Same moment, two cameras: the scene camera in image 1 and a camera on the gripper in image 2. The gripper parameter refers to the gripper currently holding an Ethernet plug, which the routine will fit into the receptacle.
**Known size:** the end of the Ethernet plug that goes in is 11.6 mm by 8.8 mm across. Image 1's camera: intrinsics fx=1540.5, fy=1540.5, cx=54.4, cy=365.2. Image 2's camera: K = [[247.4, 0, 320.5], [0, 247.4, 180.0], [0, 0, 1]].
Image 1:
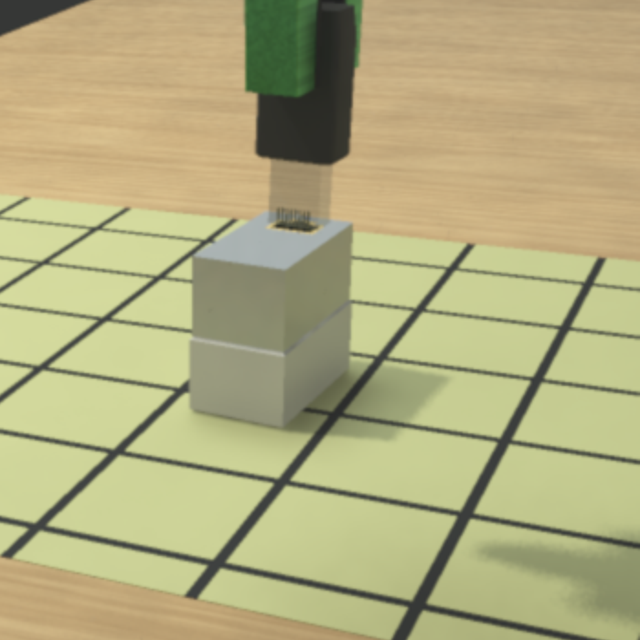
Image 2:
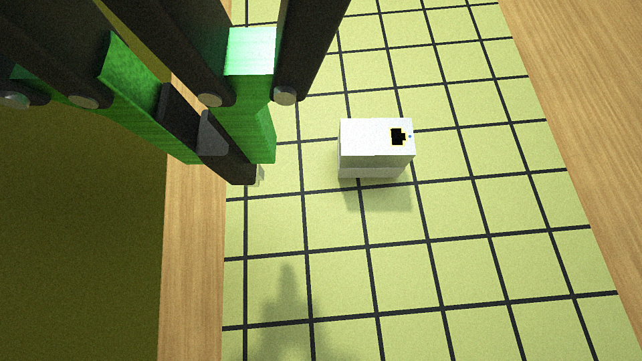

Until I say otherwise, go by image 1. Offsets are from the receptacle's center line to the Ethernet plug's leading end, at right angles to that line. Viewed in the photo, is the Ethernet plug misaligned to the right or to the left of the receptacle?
Right
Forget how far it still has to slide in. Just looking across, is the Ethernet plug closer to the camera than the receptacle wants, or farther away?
closer
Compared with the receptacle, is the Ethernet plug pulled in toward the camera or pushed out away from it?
Pulled in
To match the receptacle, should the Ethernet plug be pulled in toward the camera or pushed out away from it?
Pushed out
